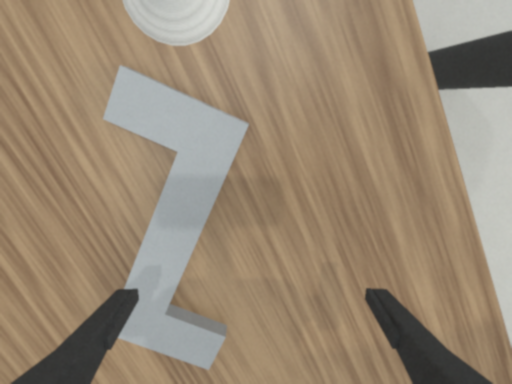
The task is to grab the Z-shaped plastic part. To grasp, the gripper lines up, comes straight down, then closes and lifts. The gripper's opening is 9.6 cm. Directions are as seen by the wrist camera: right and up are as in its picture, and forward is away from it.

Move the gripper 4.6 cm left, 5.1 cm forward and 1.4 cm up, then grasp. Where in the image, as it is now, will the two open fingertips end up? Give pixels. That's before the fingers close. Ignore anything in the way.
(92, 241) and (257, 241)

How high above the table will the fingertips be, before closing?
1.1 cm

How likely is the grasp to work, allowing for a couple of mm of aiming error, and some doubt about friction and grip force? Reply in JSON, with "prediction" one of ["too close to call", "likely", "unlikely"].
{"prediction": "too close to call"}
